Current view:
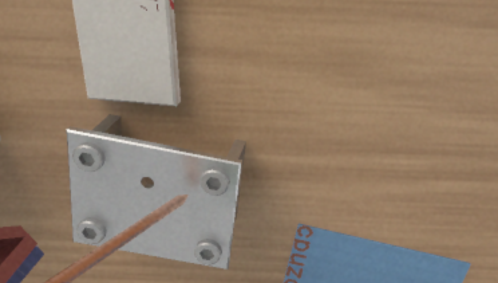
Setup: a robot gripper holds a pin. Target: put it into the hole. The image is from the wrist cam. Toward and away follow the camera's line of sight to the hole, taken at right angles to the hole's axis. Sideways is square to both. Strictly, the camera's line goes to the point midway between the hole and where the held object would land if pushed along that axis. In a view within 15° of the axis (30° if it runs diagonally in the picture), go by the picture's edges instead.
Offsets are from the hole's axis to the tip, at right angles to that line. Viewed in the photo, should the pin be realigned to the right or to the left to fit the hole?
Left
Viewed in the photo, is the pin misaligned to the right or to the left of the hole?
Right
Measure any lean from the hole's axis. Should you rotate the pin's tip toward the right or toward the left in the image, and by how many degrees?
Toward the left, 15.3°
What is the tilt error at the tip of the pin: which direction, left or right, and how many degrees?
Right, 15.3°
